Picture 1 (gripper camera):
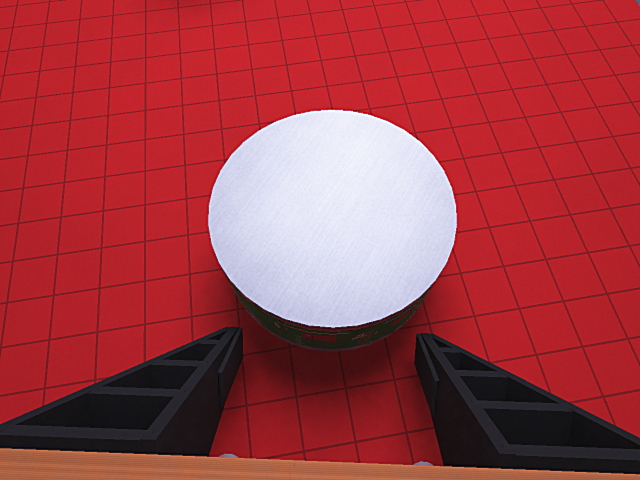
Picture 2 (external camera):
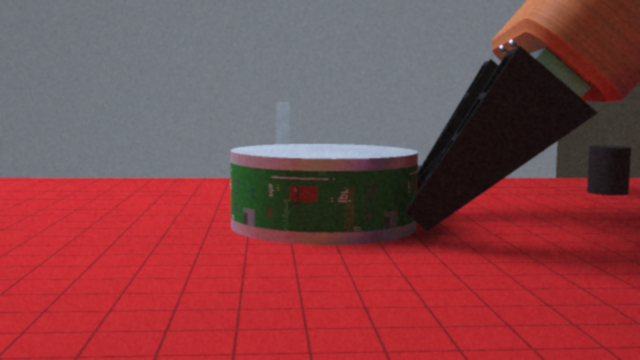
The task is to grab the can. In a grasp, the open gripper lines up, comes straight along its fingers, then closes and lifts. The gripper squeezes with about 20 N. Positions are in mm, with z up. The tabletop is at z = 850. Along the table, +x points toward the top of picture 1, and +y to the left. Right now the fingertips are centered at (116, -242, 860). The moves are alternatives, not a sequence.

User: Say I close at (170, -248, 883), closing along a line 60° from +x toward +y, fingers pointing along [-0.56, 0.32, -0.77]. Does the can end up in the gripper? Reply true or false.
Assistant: false

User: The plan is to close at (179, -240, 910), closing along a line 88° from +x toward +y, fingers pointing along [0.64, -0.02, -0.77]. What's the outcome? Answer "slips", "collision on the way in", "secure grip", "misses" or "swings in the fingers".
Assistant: misses

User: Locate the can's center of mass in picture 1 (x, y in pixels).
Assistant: (331, 228)

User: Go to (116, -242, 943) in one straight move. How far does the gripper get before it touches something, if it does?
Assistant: All the way
